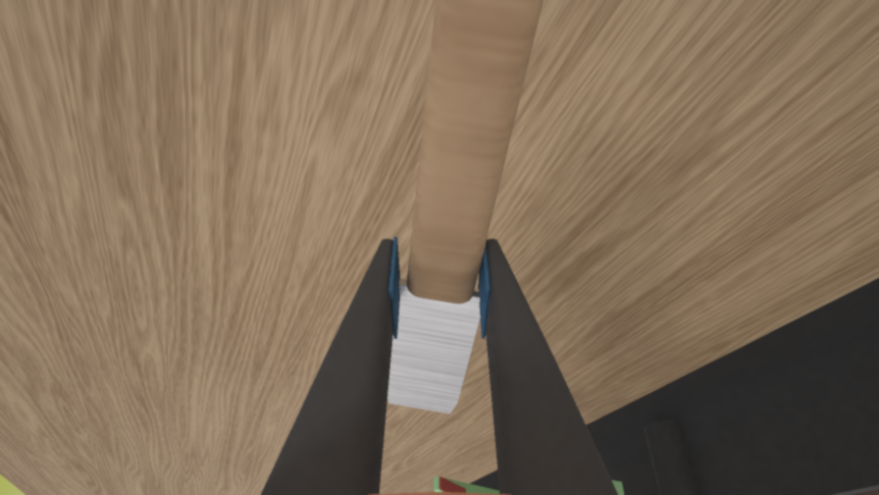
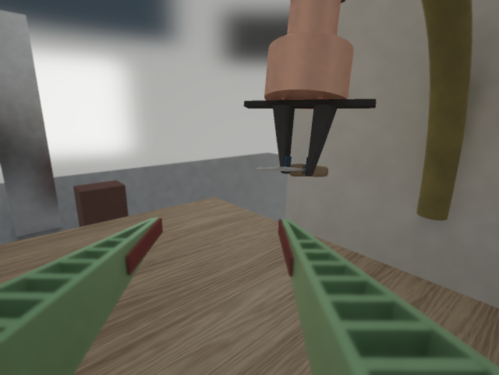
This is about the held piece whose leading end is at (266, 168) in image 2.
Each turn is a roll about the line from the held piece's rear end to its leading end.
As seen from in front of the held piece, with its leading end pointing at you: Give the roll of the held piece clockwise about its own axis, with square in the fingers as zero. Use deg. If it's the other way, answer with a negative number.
-7
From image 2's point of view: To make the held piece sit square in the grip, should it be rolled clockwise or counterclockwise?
Clockwise
